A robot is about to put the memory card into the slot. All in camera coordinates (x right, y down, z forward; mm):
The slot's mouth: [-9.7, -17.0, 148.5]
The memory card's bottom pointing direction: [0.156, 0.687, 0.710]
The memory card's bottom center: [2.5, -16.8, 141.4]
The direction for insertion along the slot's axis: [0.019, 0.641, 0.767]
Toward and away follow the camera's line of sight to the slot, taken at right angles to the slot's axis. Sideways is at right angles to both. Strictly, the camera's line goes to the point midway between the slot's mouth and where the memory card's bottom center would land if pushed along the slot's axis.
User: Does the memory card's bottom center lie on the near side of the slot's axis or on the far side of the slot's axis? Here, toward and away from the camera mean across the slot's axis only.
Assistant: Near side
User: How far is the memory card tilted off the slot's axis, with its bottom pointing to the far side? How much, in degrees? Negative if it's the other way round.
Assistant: -5
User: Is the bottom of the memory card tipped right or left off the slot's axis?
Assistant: Right
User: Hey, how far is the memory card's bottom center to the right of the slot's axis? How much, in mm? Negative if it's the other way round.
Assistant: 12
